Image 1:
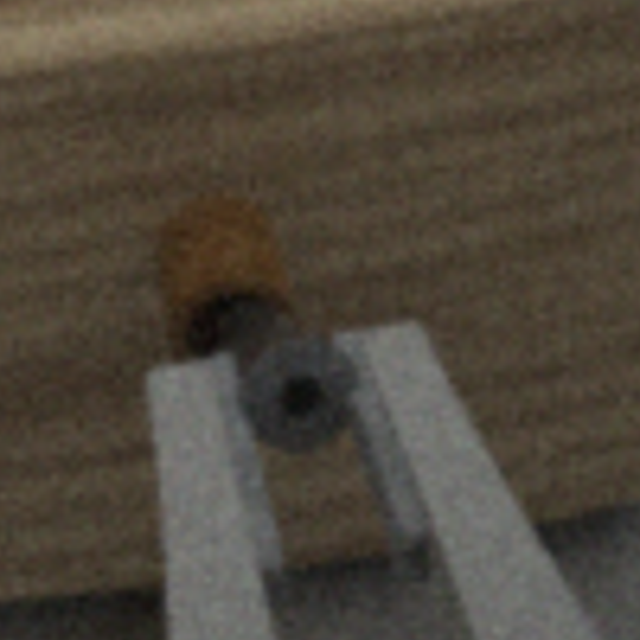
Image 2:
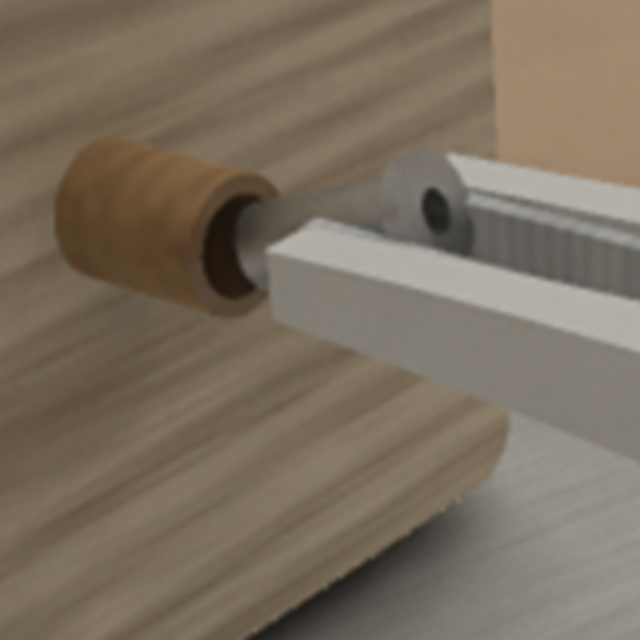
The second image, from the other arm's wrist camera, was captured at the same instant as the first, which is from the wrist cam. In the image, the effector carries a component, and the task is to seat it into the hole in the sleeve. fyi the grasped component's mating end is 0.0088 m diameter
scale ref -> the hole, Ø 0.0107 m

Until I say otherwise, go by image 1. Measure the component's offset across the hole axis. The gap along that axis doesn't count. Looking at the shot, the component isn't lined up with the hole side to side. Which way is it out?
Right
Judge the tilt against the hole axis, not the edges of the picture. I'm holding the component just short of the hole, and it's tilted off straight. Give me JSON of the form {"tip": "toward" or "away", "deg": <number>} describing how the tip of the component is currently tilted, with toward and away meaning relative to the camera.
{"tip": "away", "deg": 19}
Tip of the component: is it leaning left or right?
Left.
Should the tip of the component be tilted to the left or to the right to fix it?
The tip should be tilted to the right.
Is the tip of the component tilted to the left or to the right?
The tip is tilted to the left.
